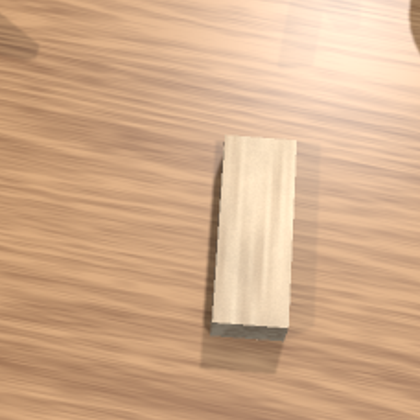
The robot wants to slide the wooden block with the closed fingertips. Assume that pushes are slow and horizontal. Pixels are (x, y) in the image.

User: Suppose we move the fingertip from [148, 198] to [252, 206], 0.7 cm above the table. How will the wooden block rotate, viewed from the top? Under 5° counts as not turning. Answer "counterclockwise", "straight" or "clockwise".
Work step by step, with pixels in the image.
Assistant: In the image, it goes mostly right.
The center of mass is at [254, 236].
The push's line passes above the center of mass.
Pushing right, above the center of mass, turns it clockwise.
Answer: clockwise
